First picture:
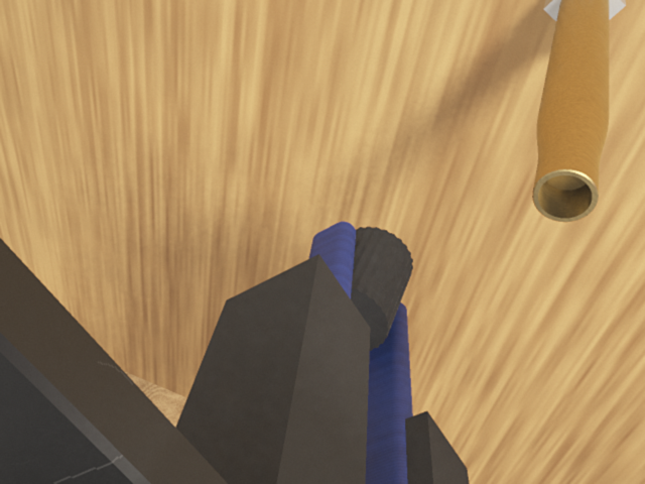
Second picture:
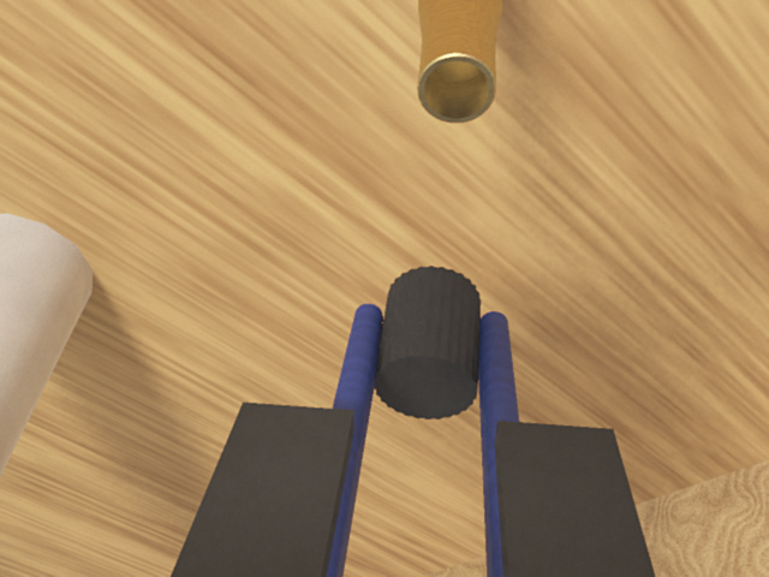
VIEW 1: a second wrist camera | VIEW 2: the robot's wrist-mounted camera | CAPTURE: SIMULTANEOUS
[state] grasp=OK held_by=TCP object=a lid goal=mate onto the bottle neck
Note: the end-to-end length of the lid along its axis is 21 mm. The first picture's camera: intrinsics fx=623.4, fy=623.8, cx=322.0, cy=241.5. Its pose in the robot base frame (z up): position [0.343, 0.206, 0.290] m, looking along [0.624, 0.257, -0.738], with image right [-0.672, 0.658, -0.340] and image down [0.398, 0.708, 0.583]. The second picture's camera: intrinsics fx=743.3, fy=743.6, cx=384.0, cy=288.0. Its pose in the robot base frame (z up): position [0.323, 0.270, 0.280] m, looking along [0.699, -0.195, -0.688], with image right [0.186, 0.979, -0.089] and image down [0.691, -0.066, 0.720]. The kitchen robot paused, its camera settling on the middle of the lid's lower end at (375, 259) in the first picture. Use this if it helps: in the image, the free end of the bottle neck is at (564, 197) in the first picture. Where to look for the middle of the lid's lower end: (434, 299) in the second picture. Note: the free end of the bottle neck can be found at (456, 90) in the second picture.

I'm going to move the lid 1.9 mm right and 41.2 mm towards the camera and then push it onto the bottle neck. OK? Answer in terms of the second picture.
Yes. It's already straight, so go ahead.
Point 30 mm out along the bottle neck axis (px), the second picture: (450, 223)
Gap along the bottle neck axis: 4.4 mm
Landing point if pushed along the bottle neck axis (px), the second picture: (435, 283)
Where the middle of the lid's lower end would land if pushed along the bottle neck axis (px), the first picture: (380, 247)

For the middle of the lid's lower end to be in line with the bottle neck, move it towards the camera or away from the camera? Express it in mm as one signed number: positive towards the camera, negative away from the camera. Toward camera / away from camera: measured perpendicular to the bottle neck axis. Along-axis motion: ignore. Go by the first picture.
+25.2

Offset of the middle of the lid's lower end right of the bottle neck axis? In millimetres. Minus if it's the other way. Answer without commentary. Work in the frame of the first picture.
-32.7

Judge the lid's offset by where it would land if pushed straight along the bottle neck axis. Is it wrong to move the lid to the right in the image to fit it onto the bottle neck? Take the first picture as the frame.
No
